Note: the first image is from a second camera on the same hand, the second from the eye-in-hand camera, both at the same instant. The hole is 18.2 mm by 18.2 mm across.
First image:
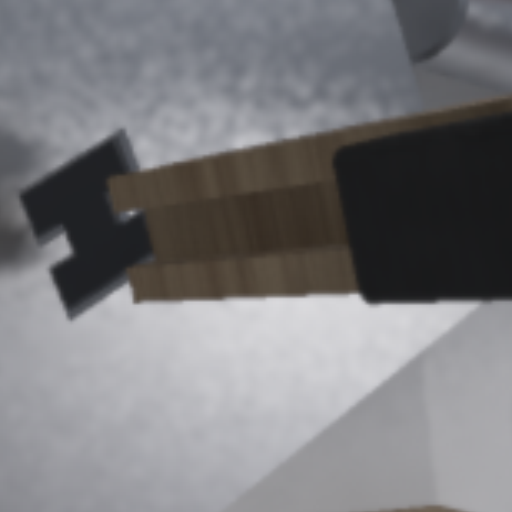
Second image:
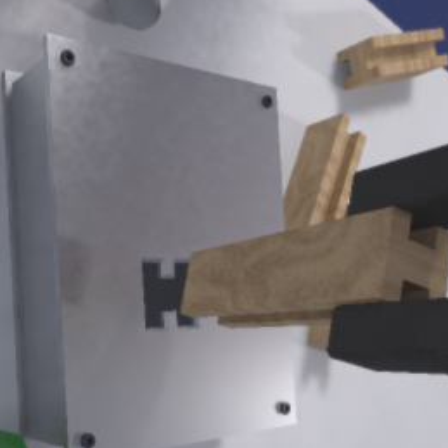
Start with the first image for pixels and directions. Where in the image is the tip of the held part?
(171, 227)
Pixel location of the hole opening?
(97, 224)
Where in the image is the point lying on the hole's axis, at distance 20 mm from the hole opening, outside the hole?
(199, 228)
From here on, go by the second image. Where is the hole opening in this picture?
(171, 294)
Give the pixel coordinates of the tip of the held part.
(211, 290)
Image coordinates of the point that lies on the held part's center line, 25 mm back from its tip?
(283, 281)
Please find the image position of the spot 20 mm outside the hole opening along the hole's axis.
(225, 288)
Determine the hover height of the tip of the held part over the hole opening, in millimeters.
15.3
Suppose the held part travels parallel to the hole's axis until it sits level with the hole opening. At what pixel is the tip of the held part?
(170, 295)
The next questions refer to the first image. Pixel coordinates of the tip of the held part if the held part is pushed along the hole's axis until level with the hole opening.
(95, 224)
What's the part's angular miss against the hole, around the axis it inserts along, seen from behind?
16.1 degrees clockwise
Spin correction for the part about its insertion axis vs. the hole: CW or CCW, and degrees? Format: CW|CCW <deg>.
CCW 16.1
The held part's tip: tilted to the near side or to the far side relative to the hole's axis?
Far side
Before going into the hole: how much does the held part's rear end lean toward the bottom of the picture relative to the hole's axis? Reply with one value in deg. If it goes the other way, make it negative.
-6.4
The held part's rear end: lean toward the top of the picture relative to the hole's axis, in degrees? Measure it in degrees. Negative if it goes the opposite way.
6.4
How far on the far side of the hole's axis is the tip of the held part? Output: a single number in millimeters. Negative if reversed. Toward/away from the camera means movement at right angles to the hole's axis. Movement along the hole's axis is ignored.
-0.3
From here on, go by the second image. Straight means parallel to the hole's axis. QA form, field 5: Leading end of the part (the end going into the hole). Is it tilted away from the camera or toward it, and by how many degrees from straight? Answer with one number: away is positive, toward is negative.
7.4°
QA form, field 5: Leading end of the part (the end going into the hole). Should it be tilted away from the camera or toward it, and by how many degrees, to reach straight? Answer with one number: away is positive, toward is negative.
-7.4°
